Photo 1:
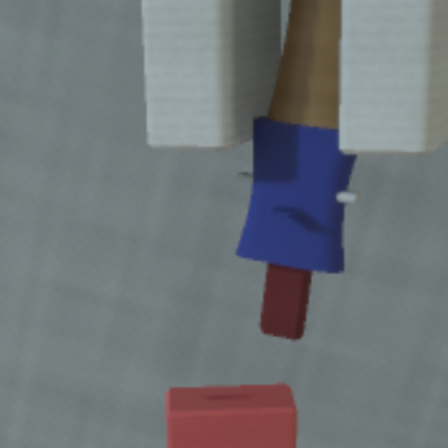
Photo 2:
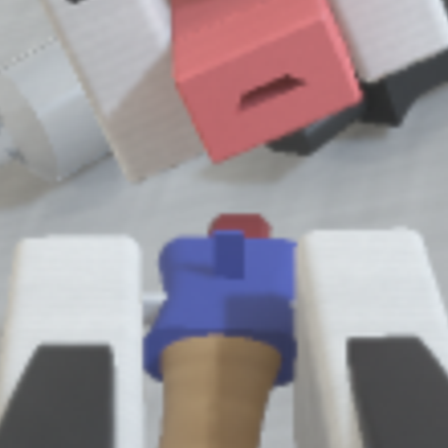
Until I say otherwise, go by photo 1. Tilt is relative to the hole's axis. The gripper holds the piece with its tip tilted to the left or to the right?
The tip is tilted to the left.
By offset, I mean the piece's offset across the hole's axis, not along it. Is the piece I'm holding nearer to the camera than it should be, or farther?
It's farther than it should be.
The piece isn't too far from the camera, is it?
Yes, it is.
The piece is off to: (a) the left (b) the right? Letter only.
b
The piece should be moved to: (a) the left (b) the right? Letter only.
a
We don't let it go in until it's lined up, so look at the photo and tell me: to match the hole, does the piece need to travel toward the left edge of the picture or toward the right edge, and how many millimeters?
Toward the left edge, 5.2 mm
